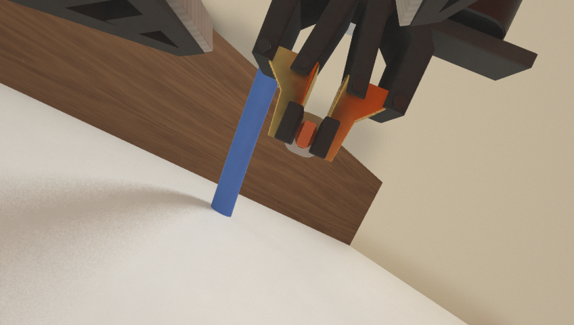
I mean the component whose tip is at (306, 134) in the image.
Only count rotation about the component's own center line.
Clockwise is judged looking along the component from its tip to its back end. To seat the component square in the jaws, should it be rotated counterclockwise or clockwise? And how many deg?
0°

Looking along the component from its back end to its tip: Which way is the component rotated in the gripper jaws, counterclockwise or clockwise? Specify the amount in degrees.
0°

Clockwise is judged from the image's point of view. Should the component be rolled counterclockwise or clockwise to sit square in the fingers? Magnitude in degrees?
0°

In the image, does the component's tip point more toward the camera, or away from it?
toward
